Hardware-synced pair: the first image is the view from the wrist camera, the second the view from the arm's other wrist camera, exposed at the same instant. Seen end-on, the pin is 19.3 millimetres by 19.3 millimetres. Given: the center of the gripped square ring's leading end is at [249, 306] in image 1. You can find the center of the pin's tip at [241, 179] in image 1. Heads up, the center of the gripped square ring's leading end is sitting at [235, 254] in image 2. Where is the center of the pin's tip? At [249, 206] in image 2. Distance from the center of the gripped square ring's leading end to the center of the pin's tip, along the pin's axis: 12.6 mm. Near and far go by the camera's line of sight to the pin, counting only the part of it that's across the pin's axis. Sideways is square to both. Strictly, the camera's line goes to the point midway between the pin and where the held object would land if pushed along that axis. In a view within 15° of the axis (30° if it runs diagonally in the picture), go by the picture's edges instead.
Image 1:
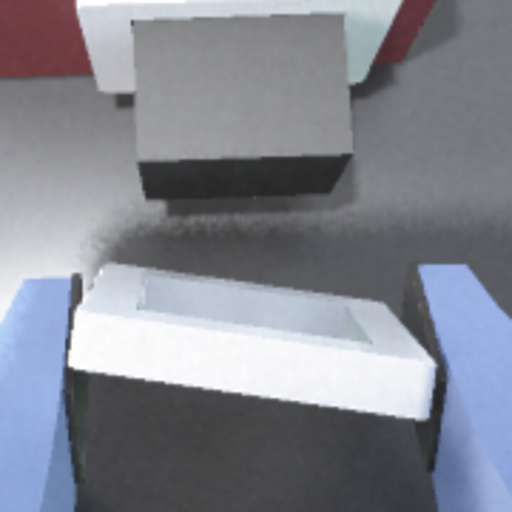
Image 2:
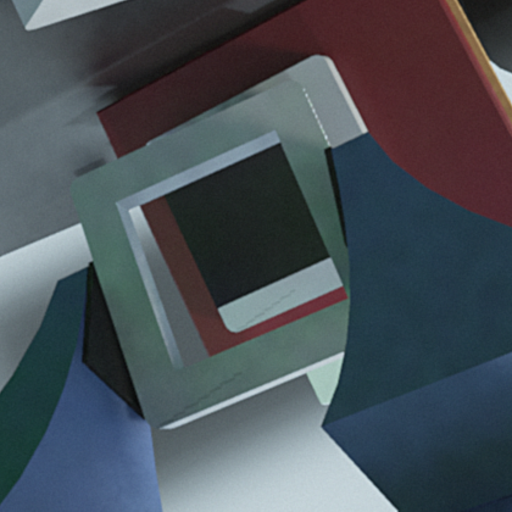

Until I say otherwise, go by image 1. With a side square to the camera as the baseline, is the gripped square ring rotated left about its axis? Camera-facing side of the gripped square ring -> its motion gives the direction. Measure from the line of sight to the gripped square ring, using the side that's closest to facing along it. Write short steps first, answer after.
Across its leading end, its midline runs from [91, 283] to [409, 329]
Square to the camera, that would run from [92, 281] to [410, 331]
So it's rolled about 3° right
Answer: No
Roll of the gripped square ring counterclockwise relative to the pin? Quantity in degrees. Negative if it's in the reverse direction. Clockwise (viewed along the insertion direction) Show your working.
Across its leading end, its midline runs from [91, 283] to [409, 329]
Matched to the pin, that would run from [91, 282] to [409, 329]
So it's rolled about 0°
Answer: 0
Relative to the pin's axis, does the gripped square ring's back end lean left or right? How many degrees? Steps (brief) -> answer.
Leading end at [249, 306]
10 mm back along its center line: [234, 414]
If it were straight, that would be at [255, 419]
The difference has a component of 20.9 px left
At about 11.15 px/mm, that's 20.9 / 11.15 = 1.9 mm
Its back end leans asin(1.9 / 10) = 11° that way, so its leading end points right
Answer: 11 degrees left
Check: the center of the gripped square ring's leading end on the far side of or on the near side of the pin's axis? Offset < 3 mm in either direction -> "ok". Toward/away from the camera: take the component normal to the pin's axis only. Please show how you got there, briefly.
Image 1: leading end at [249, 306], pin at [241, 179]
Image 2: leading end at [235, 254], pin at [249, 206]
Let g be the gap along the axis, d the offset away from image 1's camera, and s the offset to the right in image 1
s ≈ 0.2 mm
In image 1 it looks 11.5 mm out along the axis: 0.98 g + 0.2 d = 11.5
In image 2 it looks 4.2 mm across the axis (down is positive): -1.0 d + 0.08 s = 4.2
Solving: g = 12.6 mm, d = -4.2 mm
Answer: Near side
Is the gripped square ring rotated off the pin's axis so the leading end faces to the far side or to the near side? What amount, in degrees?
15 degrees to the near side
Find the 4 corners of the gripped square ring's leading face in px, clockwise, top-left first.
[104, 261], [385, 302], [440, 364], [74, 311]
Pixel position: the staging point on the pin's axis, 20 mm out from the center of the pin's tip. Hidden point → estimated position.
[251, 391]
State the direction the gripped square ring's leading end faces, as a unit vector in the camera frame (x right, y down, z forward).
[0.14, -0.99, -0.02]
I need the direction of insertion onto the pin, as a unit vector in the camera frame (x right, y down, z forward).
[-0.03, -0.97, 0.25]
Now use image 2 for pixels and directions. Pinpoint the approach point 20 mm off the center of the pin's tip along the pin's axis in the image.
[199, 228]
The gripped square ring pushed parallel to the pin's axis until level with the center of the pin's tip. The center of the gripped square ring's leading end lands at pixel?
[264, 238]
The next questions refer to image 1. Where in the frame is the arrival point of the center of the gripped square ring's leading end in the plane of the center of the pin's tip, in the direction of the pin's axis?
[243, 170]
